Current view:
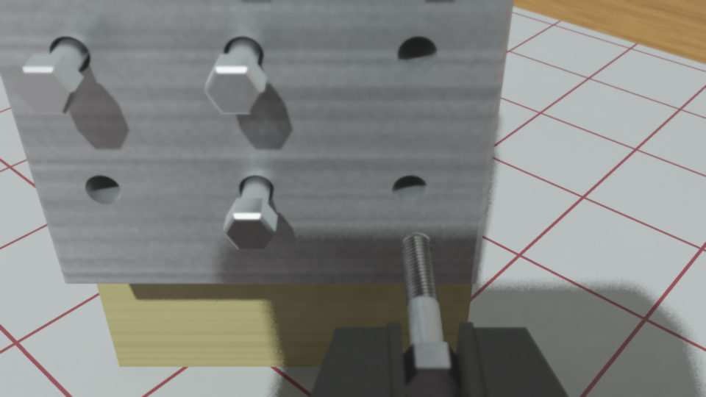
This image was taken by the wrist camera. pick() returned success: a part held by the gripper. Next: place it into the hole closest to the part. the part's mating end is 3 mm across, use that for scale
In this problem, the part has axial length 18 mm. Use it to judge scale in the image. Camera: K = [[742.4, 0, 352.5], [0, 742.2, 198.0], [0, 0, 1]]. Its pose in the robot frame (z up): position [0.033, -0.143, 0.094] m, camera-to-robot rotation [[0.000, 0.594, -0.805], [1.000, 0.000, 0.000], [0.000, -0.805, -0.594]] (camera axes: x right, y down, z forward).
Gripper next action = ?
It's lined up and straight, so guide it straight in.
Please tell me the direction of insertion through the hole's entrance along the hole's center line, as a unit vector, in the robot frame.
[-1.00, 0.00, 0.00]
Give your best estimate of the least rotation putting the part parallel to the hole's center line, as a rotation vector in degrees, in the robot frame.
[0, 0, 0]
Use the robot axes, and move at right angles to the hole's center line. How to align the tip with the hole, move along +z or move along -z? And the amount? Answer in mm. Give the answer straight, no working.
0.3 mm +z
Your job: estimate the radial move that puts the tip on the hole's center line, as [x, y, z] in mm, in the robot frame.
[0.0, -0.1, 0.3]
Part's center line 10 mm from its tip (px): (423, 314)
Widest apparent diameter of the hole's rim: 35 px
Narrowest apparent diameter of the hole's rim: 29 px
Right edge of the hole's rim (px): (427, 188)
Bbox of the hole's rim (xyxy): [392, 175, 427, 204]
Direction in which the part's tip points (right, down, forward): [0.00, -0.59, 0.80]
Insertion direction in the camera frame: [0.00, -0.59, 0.80]
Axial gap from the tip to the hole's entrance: 8.9 mm
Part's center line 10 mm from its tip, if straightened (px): (423, 314)
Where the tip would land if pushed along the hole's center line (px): (410, 192)
